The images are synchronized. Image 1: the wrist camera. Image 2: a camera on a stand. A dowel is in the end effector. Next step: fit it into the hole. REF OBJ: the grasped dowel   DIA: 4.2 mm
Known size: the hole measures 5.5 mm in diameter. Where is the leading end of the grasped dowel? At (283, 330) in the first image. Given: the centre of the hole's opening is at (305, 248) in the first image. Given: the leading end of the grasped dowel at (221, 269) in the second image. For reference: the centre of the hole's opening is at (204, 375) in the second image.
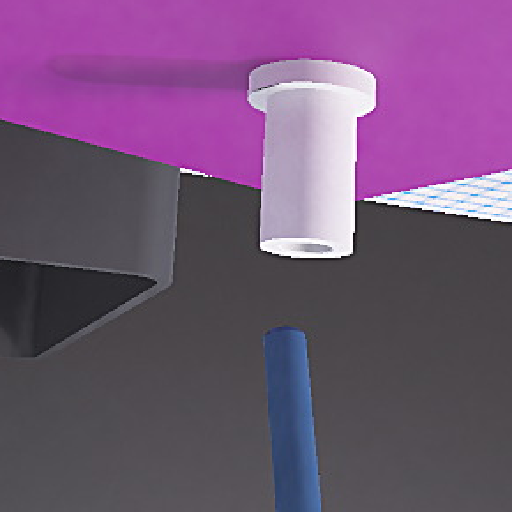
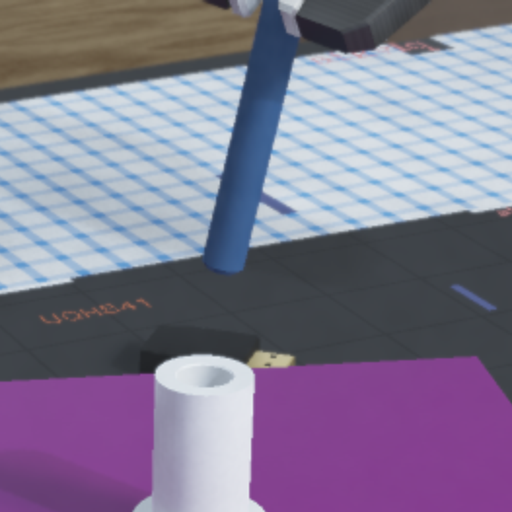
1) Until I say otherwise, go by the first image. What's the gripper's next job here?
Swing the dowel's back end 7° left and 9° away from the camera, pivoting on its tip. Move the dowel 1.9 mm right and 4.8 mm away from the camera. Then guide it straight in.
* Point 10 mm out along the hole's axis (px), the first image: (302, 345)
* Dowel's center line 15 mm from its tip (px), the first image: (296, 487)
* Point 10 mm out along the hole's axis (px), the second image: (207, 281)
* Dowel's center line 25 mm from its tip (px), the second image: (279, 25)
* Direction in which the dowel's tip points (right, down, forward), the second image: [-0.19, 0.89, 0.41]
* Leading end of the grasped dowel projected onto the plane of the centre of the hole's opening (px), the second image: (218, 355)
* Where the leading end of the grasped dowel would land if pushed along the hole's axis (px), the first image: (287, 237)

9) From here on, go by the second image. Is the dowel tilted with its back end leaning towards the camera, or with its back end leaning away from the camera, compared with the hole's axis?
Away

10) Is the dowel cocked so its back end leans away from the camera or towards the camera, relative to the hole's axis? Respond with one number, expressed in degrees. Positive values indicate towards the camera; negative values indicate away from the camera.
-3

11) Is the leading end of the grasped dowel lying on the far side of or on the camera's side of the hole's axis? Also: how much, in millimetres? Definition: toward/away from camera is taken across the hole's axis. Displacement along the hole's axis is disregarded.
Far side, 5.0 mm
